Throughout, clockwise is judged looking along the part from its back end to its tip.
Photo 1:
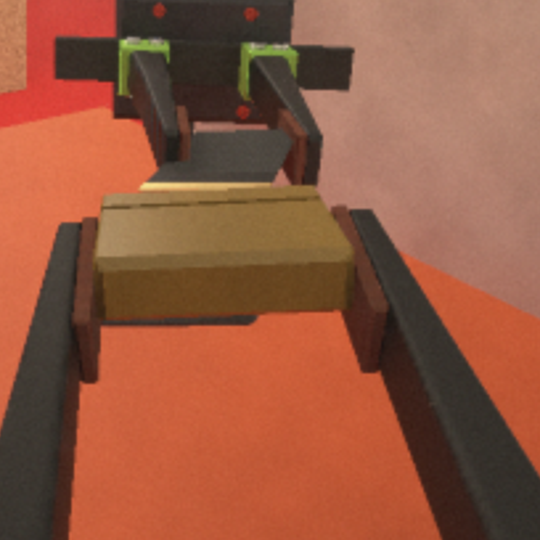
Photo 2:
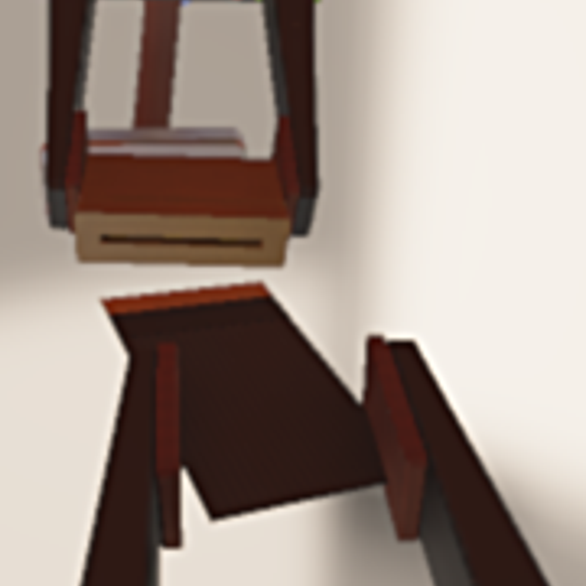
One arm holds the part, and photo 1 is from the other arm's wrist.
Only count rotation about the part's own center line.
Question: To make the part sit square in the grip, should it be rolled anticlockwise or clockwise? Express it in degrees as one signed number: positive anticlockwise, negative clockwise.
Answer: 11
